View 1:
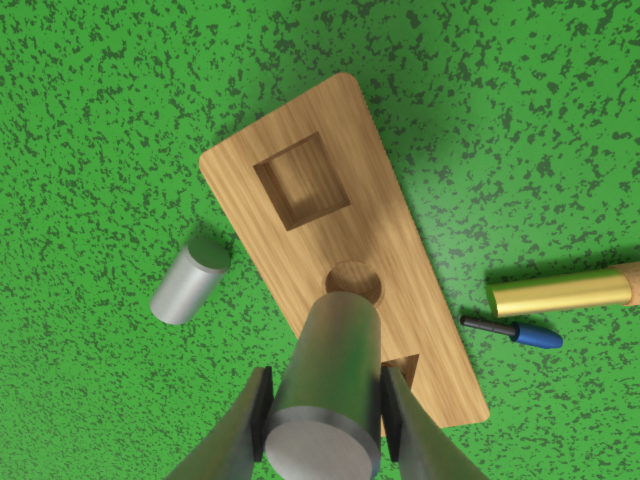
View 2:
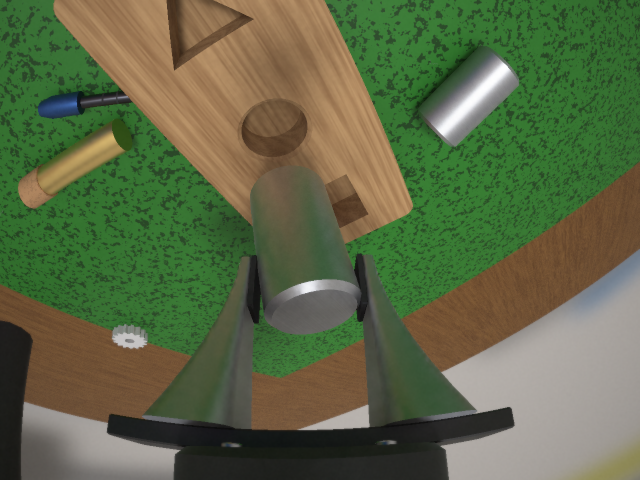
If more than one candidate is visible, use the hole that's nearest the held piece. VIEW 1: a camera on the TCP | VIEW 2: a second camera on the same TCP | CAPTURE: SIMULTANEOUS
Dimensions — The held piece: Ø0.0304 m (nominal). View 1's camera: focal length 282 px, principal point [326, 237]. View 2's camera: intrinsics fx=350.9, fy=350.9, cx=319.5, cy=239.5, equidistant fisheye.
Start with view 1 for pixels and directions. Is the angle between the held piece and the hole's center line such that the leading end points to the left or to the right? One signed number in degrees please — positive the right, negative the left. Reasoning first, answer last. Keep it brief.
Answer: Leading end at [344, 320]
50 mm back along its center line: [321, 437]
If it were straight, that would be at [321, 437]
The difference has a component of 0.0 px to the right
At about 3.89 px/mm, that's 0.0 / 3.89 = 0.0 mm
Its back end leans asin(0.0 / 50) = 0° that way
=> 0
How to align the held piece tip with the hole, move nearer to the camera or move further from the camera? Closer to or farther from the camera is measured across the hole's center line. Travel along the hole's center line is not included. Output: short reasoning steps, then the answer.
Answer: View 1: leading end at [344, 320], hole at [352, 289]
View 2: leading end at [287, 193], hole at [275, 132]
Let g be the gap along the axis, d the offset away from view 1's camera, and s the offset to the right in view 1
s ≈ -0.9 mm
In view 1 it looks 13.4 mm out along the axis: 0.51 g + 0.86 d = 13.4
In view 2 it looks 24.8 mm out along the axis: 0.52 g - 0.83 d - 0.21 s = 24.8
Solving: g = 37.1 mm, d = -6.4 mm
=> Further
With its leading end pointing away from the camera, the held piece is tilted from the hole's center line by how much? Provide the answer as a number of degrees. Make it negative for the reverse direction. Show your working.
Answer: If it were straight, the held piece would be seen about 37° from end-on
It's seen about 37° from end-on
Its back end leans 37 - 37 = 0°
=> 0
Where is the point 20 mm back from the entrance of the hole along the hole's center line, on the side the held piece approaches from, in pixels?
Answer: [348, 309]
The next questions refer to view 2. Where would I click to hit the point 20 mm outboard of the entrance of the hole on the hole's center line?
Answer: [280, 155]
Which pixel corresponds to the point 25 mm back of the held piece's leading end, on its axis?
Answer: [297, 239]
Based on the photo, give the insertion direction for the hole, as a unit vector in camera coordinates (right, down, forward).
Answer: [-0.21, -0.74, 0.64]
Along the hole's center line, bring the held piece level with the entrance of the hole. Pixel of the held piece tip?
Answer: [276, 143]
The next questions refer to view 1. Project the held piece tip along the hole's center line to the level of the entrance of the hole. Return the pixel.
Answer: [352, 278]
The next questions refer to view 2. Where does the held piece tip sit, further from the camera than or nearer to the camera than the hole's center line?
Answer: Further
